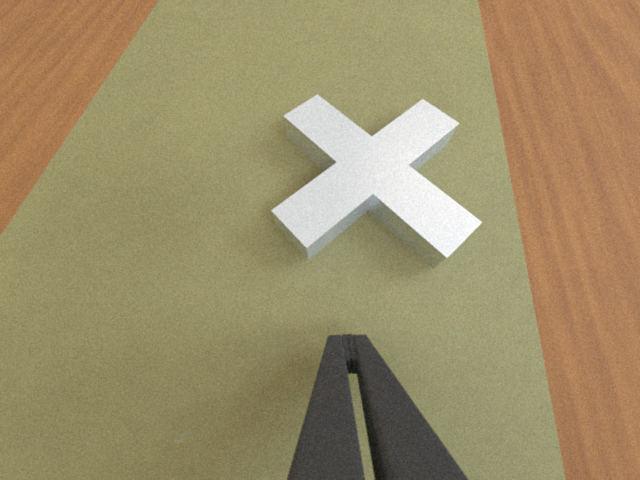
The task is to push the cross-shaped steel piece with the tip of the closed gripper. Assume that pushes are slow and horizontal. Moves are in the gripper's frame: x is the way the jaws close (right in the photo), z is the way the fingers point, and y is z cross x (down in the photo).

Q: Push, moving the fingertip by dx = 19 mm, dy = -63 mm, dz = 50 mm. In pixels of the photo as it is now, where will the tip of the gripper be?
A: (372, 180)

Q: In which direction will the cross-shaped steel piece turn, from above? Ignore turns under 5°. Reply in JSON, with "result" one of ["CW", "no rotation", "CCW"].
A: {"result": "no rotation"}
